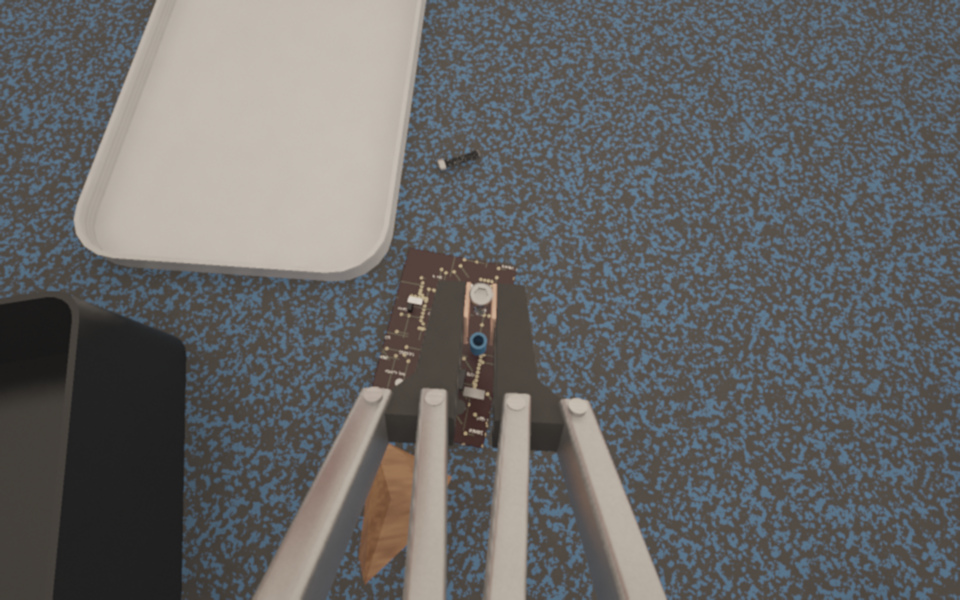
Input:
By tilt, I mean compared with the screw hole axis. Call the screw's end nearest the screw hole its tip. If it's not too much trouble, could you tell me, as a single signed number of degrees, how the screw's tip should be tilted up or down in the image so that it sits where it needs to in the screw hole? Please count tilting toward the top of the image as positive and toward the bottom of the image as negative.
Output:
-6°

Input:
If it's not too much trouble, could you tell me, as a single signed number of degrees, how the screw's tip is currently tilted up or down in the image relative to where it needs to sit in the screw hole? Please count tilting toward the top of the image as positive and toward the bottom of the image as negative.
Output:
+6°

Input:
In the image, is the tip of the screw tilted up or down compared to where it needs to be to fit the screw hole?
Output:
up
